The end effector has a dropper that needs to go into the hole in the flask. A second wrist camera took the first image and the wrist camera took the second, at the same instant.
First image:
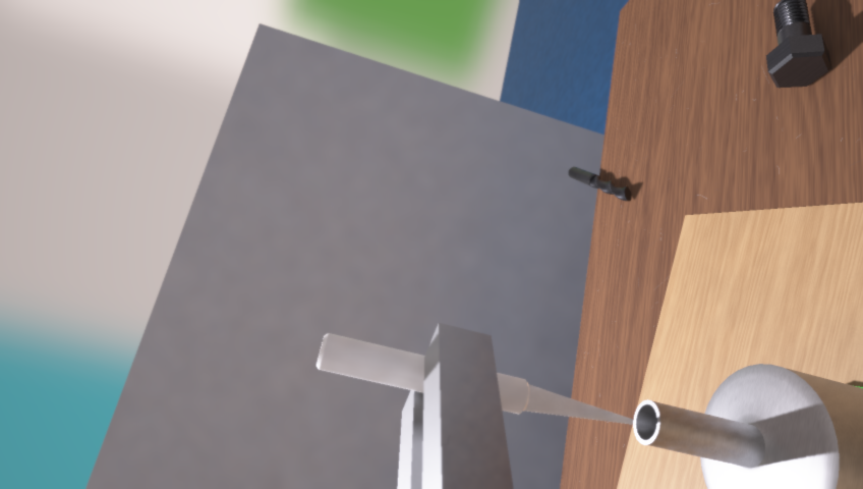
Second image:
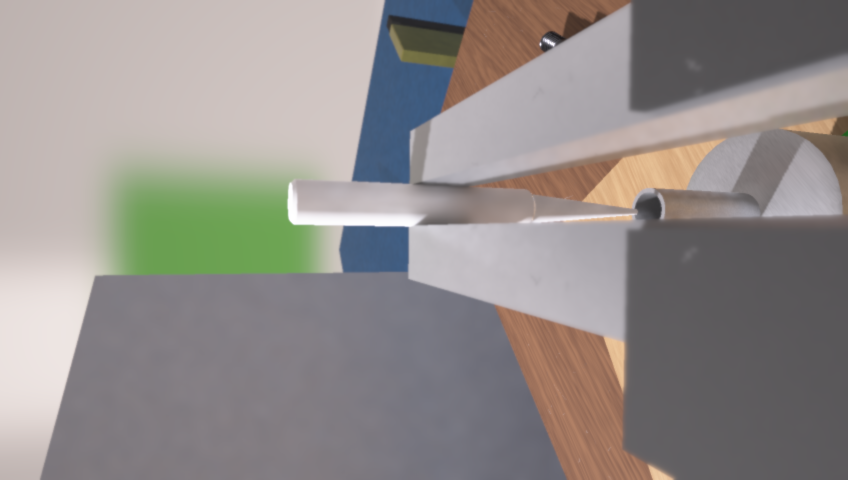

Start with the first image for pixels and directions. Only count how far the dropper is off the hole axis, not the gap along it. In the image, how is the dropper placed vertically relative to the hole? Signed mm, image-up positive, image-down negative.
-0.9 mm
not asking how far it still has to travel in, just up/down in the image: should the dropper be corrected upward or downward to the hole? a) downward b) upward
b
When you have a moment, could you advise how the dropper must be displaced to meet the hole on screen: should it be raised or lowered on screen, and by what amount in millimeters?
Raised, 0.9 mm
